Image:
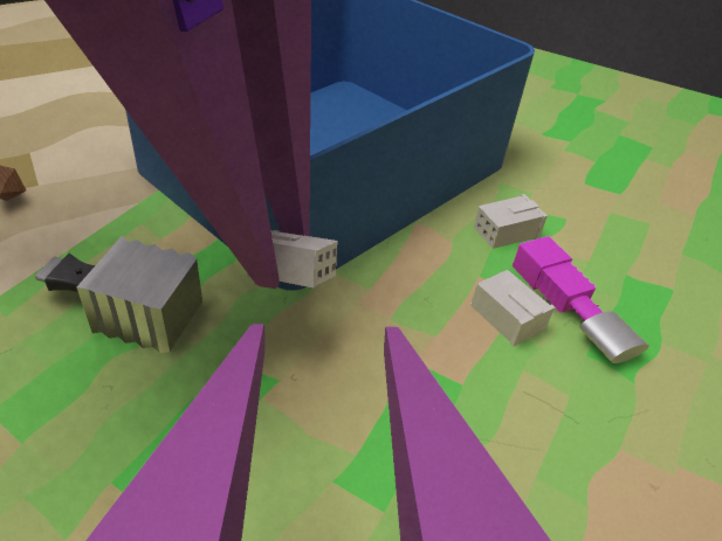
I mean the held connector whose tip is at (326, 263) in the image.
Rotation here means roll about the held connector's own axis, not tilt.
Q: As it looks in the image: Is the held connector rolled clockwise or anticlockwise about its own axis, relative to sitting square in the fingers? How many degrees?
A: 24° clockwise

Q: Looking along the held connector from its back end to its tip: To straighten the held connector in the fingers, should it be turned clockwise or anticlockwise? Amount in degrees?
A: 24° clockwise

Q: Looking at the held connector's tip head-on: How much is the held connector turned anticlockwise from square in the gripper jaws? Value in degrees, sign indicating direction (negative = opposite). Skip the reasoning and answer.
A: -24

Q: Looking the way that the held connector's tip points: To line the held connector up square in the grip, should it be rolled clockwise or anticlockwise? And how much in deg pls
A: 24° clockwise
